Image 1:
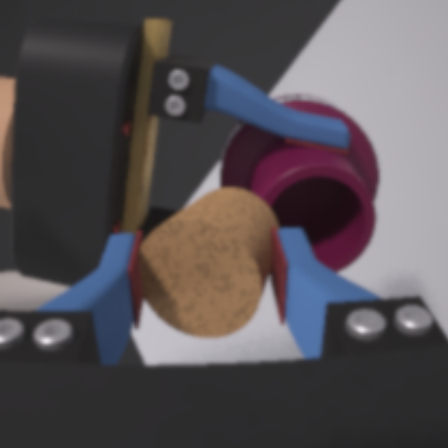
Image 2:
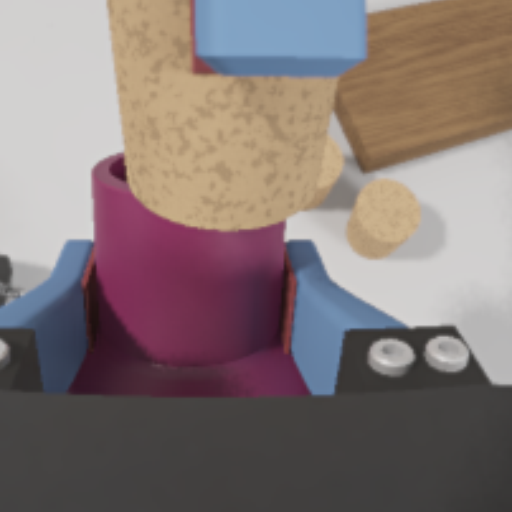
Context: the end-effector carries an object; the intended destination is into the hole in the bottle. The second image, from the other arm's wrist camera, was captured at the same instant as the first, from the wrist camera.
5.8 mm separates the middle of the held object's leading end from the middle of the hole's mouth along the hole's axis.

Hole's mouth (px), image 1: (316, 224)
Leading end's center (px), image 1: (232, 233)
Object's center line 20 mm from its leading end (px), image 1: (211, 262)
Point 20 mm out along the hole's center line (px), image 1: (327, 254)
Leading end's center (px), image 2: (222, 172)
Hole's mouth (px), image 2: (189, 166)
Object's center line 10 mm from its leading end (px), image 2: (225, 111)
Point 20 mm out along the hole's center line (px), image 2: (189, 60)
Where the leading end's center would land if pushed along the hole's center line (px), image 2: (222, 210)
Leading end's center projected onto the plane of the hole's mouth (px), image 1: (232, 225)

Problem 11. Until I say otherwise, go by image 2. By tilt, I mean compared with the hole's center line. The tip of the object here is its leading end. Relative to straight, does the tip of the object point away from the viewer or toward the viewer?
away

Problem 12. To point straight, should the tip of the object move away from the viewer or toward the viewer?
toward

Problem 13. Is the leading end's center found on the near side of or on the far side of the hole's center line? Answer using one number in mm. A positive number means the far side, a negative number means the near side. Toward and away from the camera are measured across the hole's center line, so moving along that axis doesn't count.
-25

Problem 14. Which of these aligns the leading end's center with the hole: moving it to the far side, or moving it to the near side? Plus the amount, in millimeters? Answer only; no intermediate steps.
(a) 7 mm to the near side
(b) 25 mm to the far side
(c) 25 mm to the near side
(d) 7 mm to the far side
b

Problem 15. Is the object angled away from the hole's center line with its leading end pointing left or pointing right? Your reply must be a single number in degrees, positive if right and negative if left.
-1

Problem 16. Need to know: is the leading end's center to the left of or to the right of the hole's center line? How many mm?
5 mm right

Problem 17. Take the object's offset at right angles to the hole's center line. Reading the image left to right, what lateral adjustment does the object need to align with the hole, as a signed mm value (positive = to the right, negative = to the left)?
-5 mm
